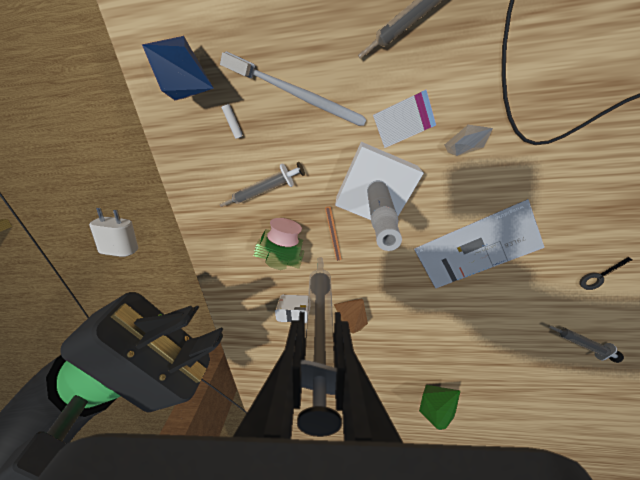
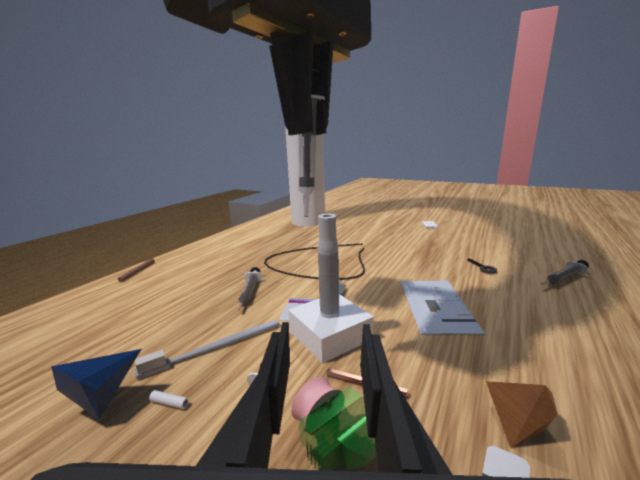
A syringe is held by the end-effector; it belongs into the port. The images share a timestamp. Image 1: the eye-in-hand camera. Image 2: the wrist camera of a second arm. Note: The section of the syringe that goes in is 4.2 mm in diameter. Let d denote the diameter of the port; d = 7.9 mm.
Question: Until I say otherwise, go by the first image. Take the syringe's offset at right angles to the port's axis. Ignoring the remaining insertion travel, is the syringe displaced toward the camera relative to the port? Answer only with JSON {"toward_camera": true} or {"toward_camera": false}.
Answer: {"toward_camera": false}

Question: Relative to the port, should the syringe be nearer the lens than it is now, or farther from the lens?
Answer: Nearer

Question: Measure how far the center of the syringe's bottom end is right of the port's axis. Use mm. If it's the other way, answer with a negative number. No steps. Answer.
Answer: -40.8

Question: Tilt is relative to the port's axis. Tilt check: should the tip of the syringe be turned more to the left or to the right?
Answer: right

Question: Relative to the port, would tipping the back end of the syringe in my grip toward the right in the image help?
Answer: No
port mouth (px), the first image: [389, 240]
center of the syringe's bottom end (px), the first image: [320, 259]
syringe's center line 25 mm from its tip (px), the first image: [320, 285]
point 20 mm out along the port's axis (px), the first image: [393, 258]
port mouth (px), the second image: [327, 215]
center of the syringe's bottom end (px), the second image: [306, 216]
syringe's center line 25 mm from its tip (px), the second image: [306, 180]
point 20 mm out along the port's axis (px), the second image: [326, 191]
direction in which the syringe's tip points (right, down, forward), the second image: [-0.02, 0.97, 0.26]
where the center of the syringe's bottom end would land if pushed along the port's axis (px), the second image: [306, 230]
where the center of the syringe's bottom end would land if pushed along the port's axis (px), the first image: [321, 250]

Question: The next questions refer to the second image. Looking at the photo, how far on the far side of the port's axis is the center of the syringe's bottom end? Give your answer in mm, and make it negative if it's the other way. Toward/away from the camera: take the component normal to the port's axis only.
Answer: -38.1

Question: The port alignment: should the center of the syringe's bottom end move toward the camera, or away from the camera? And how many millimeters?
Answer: away, 38.1 mm
